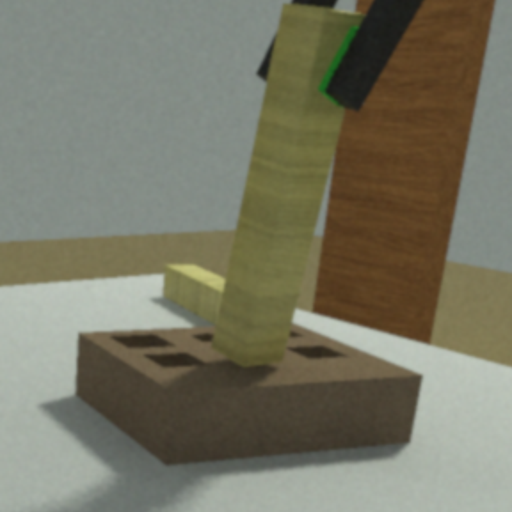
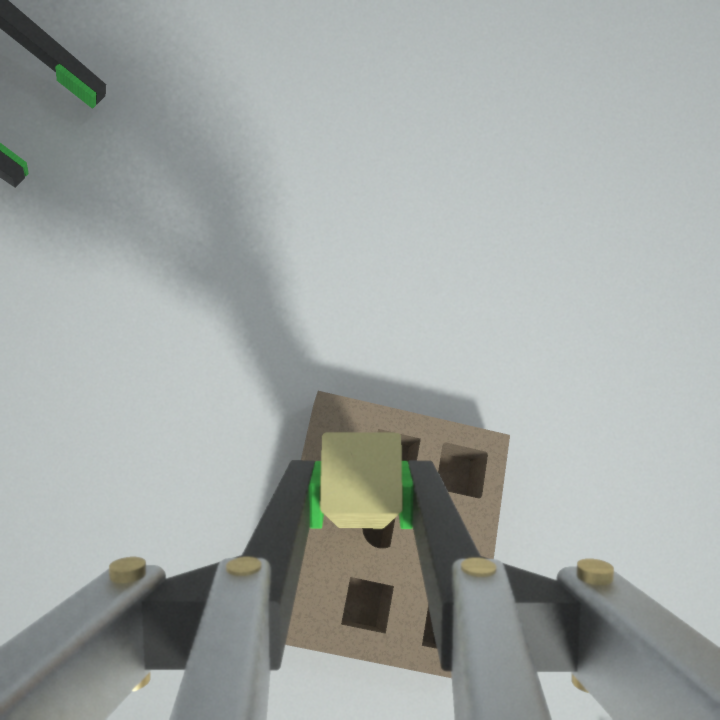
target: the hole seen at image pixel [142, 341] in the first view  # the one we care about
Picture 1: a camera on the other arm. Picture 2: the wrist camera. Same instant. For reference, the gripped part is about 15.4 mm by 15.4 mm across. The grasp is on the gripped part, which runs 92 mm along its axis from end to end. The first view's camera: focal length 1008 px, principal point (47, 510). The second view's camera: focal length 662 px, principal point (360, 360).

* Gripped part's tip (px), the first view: (246, 354)
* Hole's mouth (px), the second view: (462, 470)
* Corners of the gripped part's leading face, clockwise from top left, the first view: (209, 347), (249, 343), (283, 362), (243, 367)
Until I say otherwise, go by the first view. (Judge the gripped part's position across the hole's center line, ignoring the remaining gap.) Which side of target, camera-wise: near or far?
Near.
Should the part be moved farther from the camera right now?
Yes
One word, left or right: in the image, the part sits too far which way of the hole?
right
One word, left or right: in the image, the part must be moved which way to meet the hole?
left
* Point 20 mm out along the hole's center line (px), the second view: (480, 462)
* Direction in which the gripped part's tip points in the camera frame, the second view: [0.00, 0.27, 0.96]
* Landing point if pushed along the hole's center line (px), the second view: (360, 504)
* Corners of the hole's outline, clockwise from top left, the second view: (442, 441), (488, 452), (481, 499), (435, 488)
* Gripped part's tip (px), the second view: (361, 503)
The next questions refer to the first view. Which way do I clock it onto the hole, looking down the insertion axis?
Clockwise
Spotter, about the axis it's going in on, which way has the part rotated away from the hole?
Counterclockwise
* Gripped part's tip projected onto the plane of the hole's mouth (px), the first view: (245, 364)
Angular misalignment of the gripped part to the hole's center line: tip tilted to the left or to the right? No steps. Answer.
Left
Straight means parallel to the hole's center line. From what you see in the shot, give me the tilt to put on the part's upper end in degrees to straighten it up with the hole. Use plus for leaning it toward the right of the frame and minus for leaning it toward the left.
-5°
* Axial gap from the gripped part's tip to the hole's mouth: 0.0029 m
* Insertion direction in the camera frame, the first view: [-0.04, 0.92, 0.39]
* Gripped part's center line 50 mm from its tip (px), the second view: (361, 490)
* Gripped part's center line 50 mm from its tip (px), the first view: (286, 180)
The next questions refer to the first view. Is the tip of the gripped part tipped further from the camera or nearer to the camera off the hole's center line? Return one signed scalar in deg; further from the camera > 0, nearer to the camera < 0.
6
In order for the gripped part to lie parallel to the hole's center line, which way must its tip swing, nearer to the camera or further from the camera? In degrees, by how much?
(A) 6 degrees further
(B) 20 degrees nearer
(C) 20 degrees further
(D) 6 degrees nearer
D
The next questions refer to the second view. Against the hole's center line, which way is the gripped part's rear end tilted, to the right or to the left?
Left
